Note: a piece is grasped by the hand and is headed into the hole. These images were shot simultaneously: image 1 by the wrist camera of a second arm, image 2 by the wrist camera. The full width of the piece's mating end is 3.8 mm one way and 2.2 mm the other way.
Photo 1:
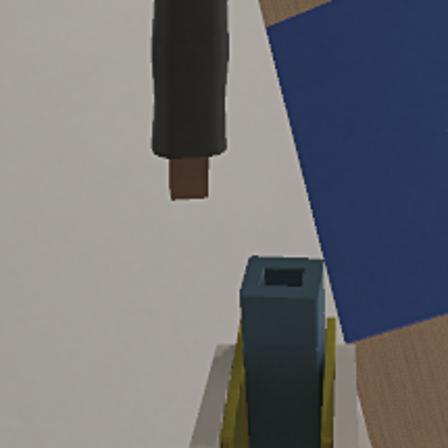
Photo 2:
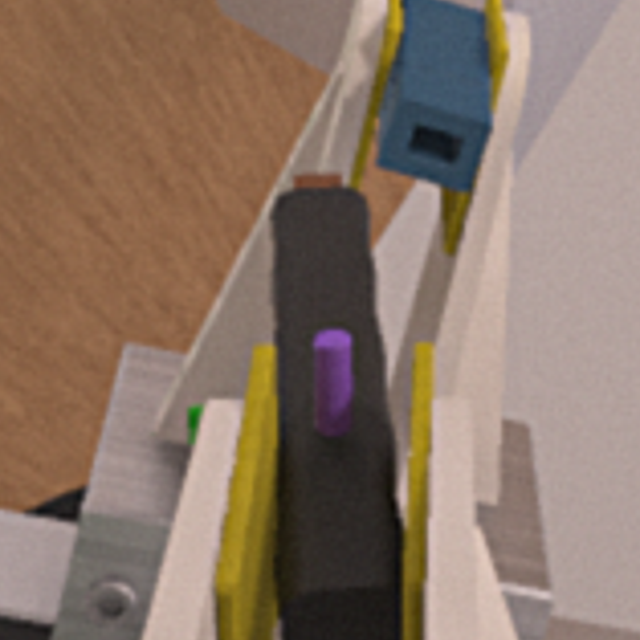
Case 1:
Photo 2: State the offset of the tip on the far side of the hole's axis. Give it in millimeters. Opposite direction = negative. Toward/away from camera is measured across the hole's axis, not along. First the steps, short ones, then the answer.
Photo 2: tip at (318, 185), hole at (434, 146)
Photo 1: tip at (188, 194), hole at (282, 276)
Let g be the gap along the axis, d the offset away from photo 2's camera, and s the offset to the right in photo 2
s ≈ -9.3 mm
In photo 2 it looks 3.1 mm out along the axis: 0.47 g + 0.88 d + 0.05 s = 3.1
In photo 1 it looks 8.9 mm out along the axis: 0.79 g - 0.61 d + 0.06 s = 8.9
Solving: g = 10.7 mm, d = -1.7 mm
Answer: -1.7

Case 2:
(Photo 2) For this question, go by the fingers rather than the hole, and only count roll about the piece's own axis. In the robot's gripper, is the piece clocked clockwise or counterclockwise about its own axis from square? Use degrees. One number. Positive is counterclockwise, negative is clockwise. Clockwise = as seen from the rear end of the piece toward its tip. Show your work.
Across its tip, its midline runs from (293, 187) to (342, 184)
Square in the fingers, that would run from (293, 187) to (342, 184)
So it's rolled about 0°
Answer: 0

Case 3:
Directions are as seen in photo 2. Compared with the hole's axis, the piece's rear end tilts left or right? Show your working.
Tip at (318, 185)
50 mm back along its center line: (343, 595)
If it were straight, that would be at (264, 634)
The difference has a component of 76.9 px right
At about 18.25 px/mm, that's 76.9 / 18.25 = 4.2 mm
Its rear end leans asin(4.2 / 50) = 5° that way, so its tip points left
Answer: Right

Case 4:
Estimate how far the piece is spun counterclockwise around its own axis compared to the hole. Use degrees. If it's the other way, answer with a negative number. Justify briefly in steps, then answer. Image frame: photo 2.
Across its tip, its midline runs from (293, 187) to (342, 184)
Matched to the hole, that would run from (294, 179) to (341, 191)
So it's rolled about 19° counterclockwise
Answer: 19

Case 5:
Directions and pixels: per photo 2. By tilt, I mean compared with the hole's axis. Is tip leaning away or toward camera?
away

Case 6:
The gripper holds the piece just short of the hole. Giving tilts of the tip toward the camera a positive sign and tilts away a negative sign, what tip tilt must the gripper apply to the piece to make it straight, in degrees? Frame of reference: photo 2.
+3°
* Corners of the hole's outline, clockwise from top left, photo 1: (264, 267), (303, 269), (300, 285), (260, 283)
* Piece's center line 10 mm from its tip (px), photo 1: (189, 107)
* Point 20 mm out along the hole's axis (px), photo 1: (275, 115)
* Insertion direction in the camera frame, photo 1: [0.01, 0.91, 0.41]
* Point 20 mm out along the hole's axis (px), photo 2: (433, 272)
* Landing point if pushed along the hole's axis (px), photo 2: (325, 123)
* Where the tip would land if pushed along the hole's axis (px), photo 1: (195, 277)

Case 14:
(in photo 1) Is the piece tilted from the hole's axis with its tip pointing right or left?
Left
